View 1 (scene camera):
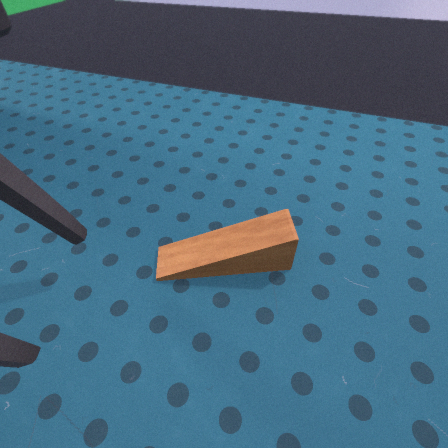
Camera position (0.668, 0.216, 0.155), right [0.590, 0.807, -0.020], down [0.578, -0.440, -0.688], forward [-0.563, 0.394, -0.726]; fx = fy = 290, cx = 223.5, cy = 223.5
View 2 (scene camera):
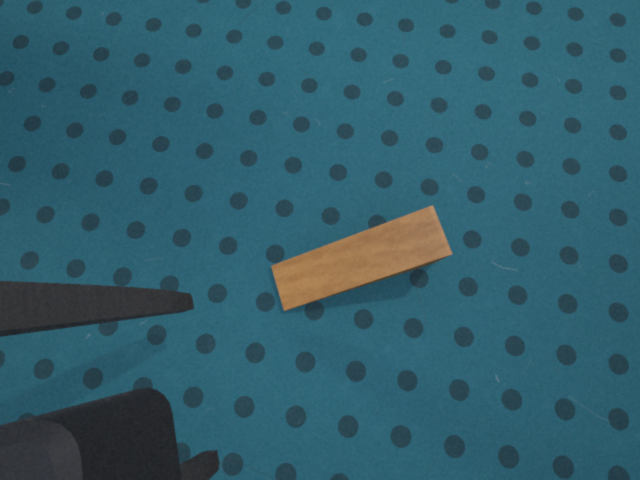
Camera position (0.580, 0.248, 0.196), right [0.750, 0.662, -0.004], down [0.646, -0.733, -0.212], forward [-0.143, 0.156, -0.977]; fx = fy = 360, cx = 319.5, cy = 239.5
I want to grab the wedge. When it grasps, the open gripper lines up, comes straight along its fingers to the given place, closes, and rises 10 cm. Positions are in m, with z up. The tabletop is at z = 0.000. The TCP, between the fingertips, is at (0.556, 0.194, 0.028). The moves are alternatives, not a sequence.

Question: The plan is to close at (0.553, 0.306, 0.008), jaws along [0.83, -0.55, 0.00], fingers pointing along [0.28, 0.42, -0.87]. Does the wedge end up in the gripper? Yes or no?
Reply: No

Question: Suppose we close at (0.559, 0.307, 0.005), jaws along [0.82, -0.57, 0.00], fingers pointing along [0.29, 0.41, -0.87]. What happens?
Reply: A finger hits the wedge on the way in.

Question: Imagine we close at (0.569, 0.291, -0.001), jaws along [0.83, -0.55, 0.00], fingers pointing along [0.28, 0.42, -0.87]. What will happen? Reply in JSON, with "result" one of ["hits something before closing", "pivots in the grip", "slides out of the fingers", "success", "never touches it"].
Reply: {"result": "hits something before closing"}
